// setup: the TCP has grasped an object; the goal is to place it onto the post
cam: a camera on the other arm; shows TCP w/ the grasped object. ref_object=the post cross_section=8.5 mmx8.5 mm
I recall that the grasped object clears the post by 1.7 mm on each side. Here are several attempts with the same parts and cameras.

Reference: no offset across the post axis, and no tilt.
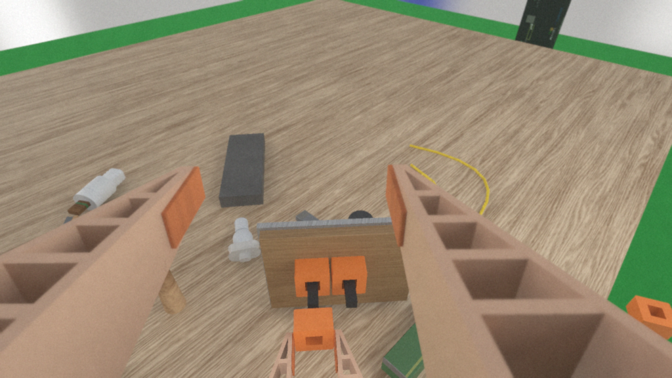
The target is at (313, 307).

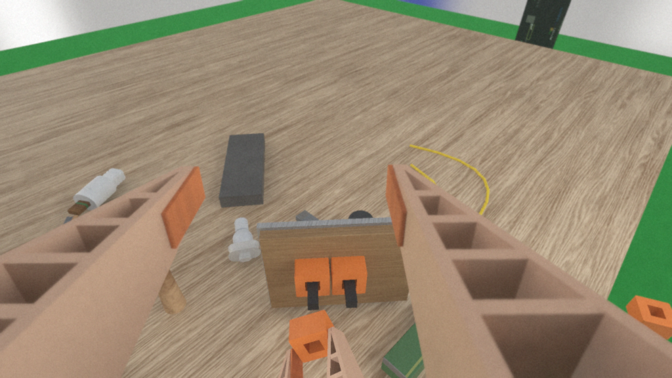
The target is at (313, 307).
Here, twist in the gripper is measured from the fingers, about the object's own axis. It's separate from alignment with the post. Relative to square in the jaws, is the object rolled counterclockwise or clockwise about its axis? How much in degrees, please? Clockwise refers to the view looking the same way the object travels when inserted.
clockwise, 22 deg
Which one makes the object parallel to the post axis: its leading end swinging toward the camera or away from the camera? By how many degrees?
toward, 8 deg
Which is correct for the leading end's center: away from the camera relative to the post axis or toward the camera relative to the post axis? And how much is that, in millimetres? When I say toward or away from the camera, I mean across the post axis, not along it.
away, 2.6 mm
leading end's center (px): (313, 326)
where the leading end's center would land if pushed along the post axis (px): (313, 308)
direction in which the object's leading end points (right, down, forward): [-0.07, -0.52, 0.85]

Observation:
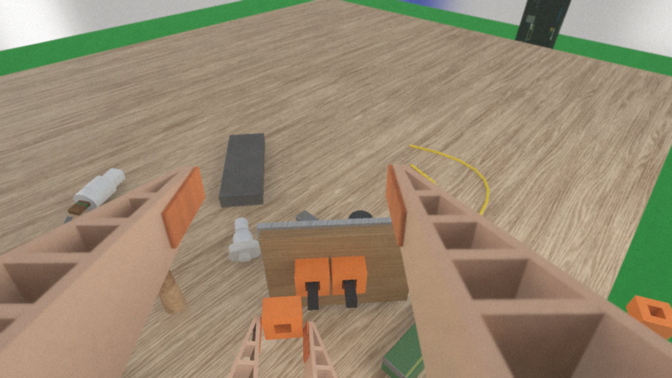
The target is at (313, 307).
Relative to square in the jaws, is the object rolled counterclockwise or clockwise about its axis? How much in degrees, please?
counterclockwise, 18 deg
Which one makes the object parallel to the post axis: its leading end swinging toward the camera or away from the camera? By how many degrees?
0 deg
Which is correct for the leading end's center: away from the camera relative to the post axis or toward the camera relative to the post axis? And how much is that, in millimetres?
toward, 3.2 mm
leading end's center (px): (283, 307)
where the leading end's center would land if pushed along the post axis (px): (283, 305)
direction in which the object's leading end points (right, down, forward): [-0.09, -0.64, 0.77]

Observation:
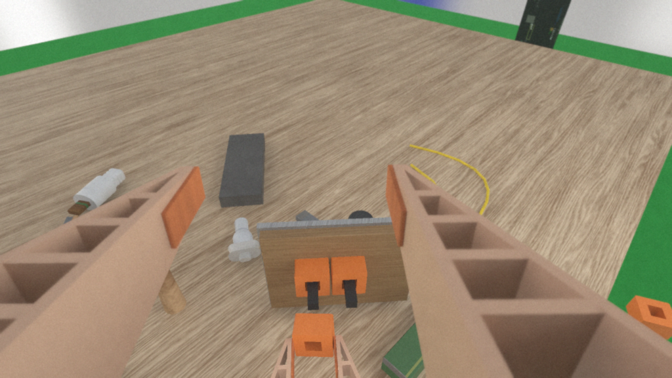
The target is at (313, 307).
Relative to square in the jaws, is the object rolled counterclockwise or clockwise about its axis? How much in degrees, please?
counterclockwise, 3 deg
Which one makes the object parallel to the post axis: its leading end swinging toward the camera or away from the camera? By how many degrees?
toward, 3 deg
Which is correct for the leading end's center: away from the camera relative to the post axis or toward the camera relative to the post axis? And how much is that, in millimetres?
away, 4.3 mm
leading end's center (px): (315, 324)
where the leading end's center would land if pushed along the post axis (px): (315, 310)
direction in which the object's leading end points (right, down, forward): [0.05, -0.59, 0.80]

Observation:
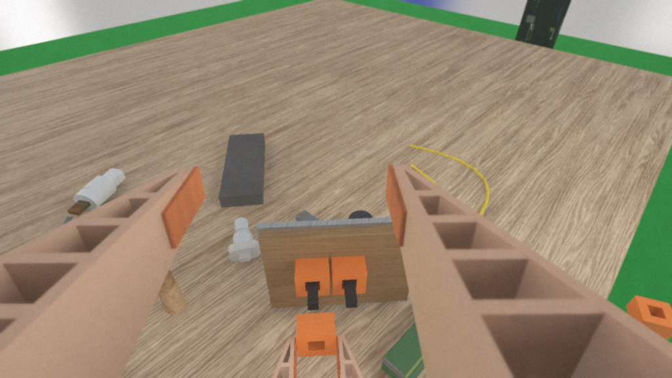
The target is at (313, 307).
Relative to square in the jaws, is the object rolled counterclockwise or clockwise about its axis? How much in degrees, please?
counterclockwise, 2 deg
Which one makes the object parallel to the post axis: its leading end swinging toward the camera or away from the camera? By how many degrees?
toward, 2 deg
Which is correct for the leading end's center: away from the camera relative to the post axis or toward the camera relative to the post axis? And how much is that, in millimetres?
away, 4.6 mm
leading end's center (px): (316, 323)
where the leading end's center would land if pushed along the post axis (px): (315, 310)
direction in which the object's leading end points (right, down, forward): [-0.06, -0.61, 0.79]

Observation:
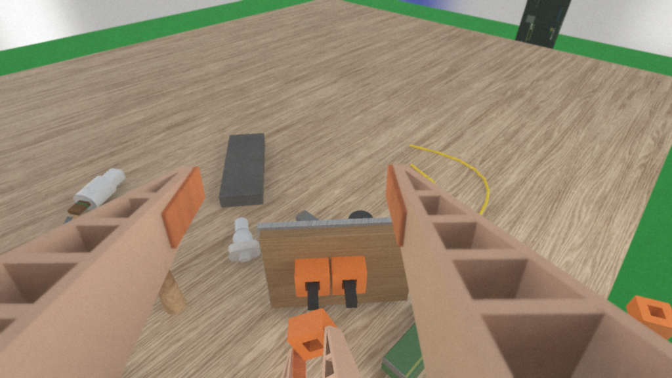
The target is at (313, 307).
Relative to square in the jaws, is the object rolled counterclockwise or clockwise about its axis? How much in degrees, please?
clockwise, 26 deg
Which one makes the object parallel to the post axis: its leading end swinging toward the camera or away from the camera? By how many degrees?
toward, 6 deg
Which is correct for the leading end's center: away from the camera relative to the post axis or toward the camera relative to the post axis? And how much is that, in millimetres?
toward, 0.2 mm
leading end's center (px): (313, 323)
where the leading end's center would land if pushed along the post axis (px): (313, 306)
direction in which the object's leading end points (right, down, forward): [-0.03, -0.56, 0.83]

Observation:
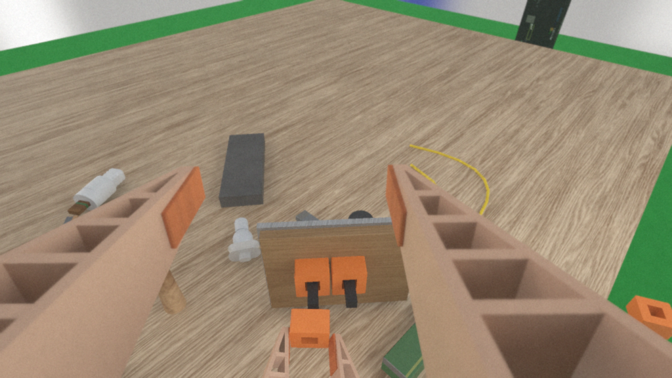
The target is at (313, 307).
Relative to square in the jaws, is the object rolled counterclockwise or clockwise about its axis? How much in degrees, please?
counterclockwise, 19 deg
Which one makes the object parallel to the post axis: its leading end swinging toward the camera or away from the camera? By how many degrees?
away, 7 deg
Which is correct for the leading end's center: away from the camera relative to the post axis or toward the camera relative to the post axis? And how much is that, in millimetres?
away, 0.1 mm
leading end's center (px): (310, 317)
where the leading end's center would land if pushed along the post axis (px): (310, 307)
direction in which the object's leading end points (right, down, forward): [0.00, -0.73, 0.69]

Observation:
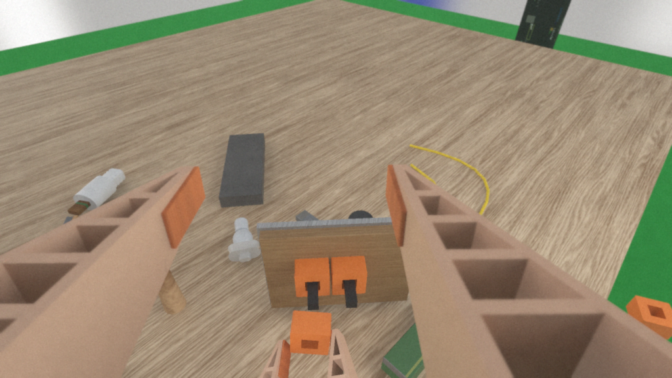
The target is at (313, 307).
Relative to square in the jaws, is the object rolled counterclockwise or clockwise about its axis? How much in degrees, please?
clockwise, 28 deg
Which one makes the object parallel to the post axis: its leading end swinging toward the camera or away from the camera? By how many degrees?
0 deg
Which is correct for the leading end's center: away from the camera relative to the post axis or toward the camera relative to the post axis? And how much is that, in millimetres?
away, 0.3 mm
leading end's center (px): (311, 321)
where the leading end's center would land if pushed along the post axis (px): (311, 307)
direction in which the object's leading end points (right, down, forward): [0.03, -0.64, 0.77]
